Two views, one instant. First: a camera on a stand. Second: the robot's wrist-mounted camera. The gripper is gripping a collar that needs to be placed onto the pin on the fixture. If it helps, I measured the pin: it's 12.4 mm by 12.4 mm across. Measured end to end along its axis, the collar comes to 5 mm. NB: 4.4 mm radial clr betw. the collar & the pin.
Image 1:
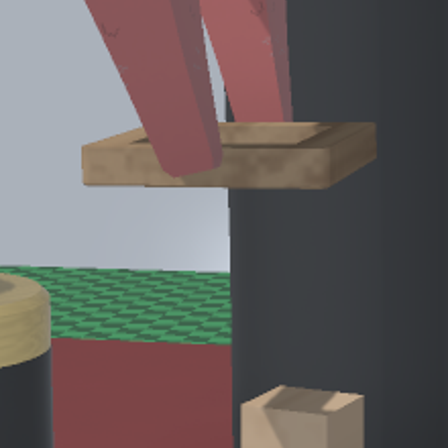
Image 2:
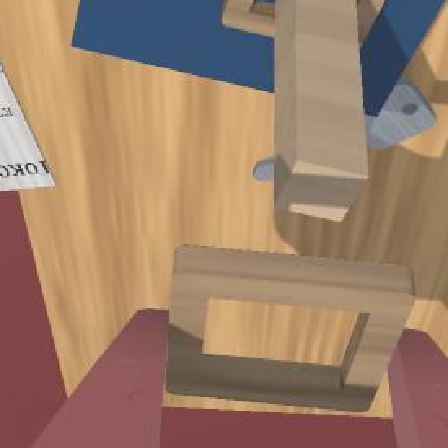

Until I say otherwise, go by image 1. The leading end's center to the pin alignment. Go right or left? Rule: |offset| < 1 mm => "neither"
right

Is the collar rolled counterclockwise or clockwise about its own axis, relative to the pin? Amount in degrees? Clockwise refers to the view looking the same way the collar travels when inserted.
counterclockwise, 11 degrees

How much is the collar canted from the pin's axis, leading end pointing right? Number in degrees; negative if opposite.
1

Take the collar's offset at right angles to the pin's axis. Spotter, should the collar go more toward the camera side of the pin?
No

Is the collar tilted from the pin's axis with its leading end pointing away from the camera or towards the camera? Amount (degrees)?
away, 1 degree
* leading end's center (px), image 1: [234, 171]
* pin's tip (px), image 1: [302, 400]
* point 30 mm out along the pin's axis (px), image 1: [303, 179]
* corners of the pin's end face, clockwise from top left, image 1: [241, 404], [280, 385], [363, 395], [326, 415]
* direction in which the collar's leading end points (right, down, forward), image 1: [0.03, 0.98, 0.17]
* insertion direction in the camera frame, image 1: [0.02, 0.99, 0.16]
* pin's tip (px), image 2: [319, 192]
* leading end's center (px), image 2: [279, 320]
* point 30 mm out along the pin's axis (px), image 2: [324, 341]
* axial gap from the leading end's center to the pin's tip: 0.0317 m
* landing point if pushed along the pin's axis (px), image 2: [280, 159]
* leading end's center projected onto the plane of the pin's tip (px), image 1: [236, 409]

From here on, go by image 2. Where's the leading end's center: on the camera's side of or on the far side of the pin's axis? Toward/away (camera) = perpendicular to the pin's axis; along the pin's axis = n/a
camera's side

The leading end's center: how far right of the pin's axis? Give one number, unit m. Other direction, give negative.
-0.0065

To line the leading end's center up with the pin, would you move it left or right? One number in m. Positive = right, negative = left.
0.0065
